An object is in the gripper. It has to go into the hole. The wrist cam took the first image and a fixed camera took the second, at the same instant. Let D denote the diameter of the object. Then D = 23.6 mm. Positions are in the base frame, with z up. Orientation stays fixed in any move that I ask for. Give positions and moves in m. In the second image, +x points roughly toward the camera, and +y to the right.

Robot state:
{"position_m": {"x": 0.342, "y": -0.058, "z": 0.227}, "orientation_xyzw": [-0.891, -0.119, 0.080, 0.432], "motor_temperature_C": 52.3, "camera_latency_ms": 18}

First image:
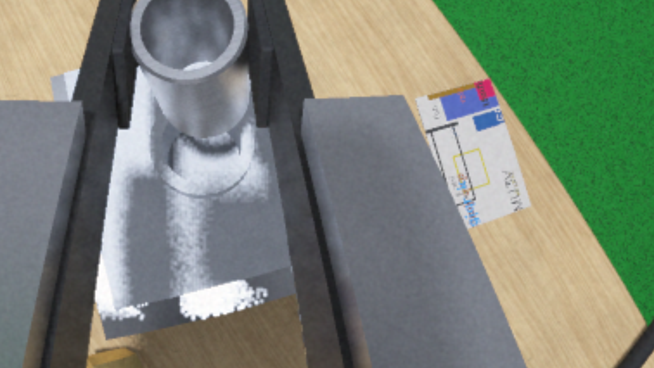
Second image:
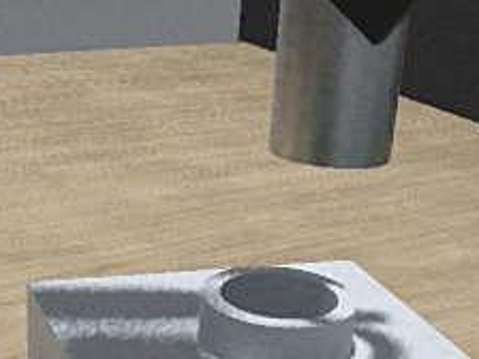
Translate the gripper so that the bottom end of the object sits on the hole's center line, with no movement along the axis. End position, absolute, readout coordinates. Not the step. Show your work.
Now at {"x": 0.342, "y": -0.058, "z": 0.227}
Move by {"x": 0.000, "y": -0.007, "z": 0.000}
x: 0.342 + 0.000 = 0.342
y: -0.058 - 0.007 = -0.065
z: 0.227 + 0.000 = 0.227
Final answer: {"x": 0.342, "y": -0.065, "z": 0.227}

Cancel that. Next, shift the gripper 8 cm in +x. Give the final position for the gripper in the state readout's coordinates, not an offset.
{"x": 0.422, "y": -0.058, "z": 0.227}
